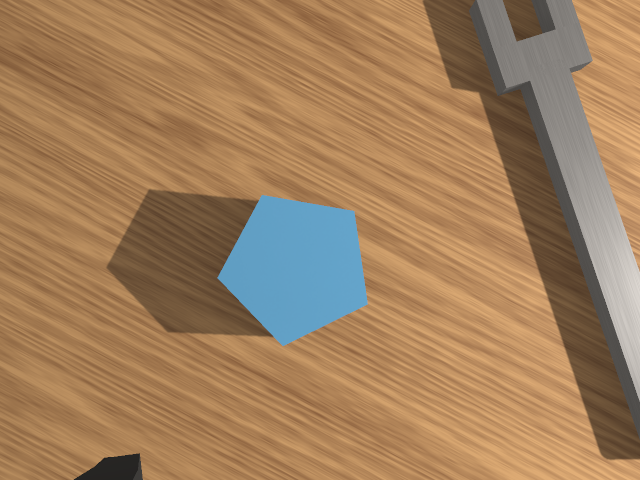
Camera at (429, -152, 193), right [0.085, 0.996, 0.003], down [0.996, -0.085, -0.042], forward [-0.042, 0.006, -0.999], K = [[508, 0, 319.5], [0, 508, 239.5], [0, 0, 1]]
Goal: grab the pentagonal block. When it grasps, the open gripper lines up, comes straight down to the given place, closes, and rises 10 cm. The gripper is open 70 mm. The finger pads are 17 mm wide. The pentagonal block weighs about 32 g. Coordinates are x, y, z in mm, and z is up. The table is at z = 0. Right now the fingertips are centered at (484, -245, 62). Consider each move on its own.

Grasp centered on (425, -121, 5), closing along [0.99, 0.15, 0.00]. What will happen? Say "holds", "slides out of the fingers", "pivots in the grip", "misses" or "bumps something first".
misses

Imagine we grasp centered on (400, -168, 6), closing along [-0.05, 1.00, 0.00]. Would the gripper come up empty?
Yes.

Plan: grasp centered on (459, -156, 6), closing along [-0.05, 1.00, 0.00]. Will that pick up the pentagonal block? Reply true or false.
false

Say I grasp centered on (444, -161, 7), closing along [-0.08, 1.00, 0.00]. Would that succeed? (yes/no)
yes

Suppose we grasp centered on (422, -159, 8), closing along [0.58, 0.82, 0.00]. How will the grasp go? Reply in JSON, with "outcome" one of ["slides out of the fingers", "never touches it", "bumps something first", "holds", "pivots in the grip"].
{"outcome": "holds"}

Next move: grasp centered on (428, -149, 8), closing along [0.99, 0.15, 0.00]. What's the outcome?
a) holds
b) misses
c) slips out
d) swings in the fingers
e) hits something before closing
a

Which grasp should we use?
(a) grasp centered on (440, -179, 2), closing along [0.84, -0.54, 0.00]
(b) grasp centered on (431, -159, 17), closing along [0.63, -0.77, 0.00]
(b)

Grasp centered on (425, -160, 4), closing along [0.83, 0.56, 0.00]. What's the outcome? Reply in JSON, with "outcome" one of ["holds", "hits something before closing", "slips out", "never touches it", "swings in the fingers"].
{"outcome": "holds"}

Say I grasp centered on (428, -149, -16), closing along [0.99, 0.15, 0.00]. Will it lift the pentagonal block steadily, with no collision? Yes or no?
No

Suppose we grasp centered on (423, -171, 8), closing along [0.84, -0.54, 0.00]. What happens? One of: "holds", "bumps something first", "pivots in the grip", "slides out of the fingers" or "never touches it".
holds
